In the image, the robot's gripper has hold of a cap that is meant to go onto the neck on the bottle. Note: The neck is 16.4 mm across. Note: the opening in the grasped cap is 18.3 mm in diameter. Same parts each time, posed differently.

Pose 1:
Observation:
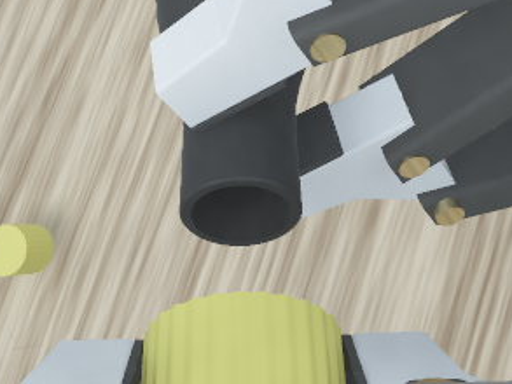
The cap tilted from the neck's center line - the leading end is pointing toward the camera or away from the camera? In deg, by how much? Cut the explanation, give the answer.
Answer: 0°
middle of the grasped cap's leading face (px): [242, 339]
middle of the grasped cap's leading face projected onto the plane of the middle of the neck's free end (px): [241, 214]
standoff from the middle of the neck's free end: 17 mm

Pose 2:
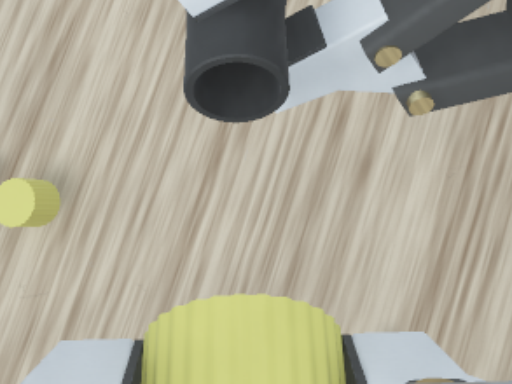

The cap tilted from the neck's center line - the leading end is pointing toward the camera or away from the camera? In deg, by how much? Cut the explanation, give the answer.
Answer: toward, 1°
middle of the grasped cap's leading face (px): [242, 339]
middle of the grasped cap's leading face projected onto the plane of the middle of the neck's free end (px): [238, 83]
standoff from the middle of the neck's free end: 39 mm

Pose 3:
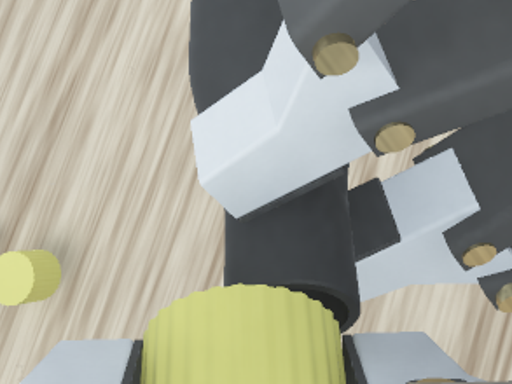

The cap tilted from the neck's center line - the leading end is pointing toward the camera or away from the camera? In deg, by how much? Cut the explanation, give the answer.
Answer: away, 4°
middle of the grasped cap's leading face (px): [242, 339]
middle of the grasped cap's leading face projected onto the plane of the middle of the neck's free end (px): [241, 322]
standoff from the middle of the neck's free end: 2 mm

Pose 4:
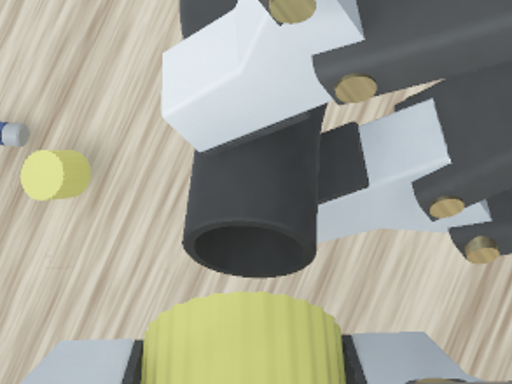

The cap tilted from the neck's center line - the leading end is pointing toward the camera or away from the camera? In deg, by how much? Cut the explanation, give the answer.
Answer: away, 6°
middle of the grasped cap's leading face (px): [242, 339]
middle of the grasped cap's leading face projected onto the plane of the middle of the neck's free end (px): [248, 266]
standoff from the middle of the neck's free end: 9 mm

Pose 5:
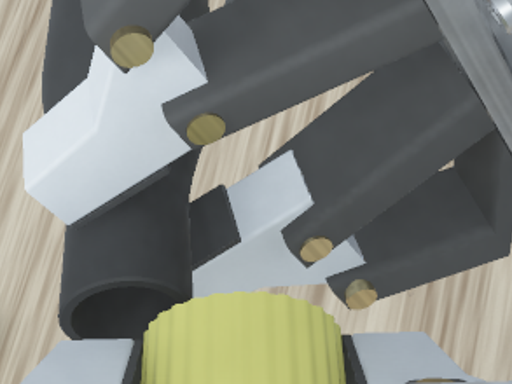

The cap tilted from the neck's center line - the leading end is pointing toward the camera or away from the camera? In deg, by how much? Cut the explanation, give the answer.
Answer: toward, 5°
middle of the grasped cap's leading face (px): [242, 339]
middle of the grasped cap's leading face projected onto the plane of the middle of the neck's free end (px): [239, 303]
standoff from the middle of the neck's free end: 5 mm

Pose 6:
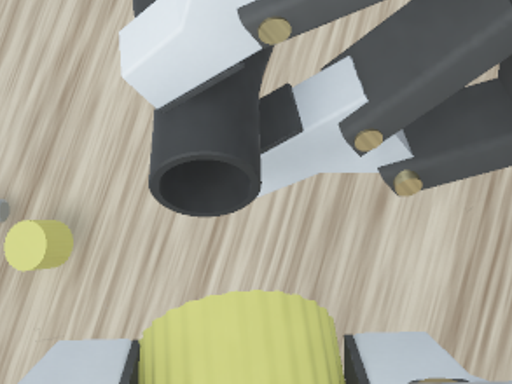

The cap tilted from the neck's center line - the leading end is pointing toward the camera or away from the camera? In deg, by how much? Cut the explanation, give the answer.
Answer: 0°
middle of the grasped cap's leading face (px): [237, 339]
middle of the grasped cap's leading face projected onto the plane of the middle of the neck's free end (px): [235, 162]
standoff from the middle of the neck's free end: 25 mm

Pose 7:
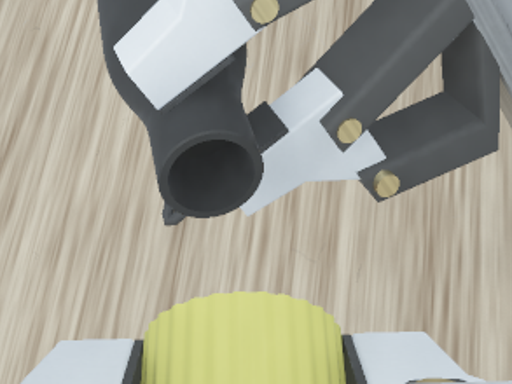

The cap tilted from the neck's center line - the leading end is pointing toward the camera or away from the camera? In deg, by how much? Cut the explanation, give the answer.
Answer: toward, 15°
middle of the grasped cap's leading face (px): [242, 339]
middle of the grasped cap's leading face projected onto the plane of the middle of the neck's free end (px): [199, 174]
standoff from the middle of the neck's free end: 31 mm

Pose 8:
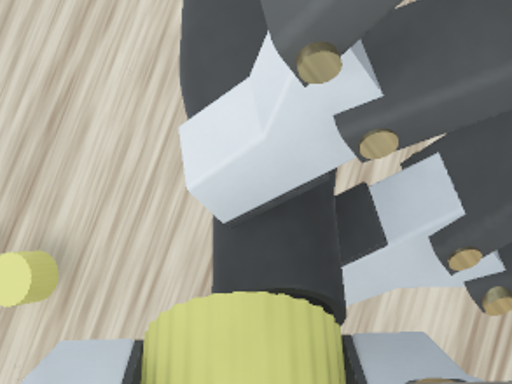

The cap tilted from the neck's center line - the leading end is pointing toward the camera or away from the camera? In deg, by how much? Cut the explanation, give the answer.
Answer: 0°
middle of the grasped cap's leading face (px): [242, 339]
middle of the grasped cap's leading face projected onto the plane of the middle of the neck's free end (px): [242, 318]
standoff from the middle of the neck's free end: 3 mm
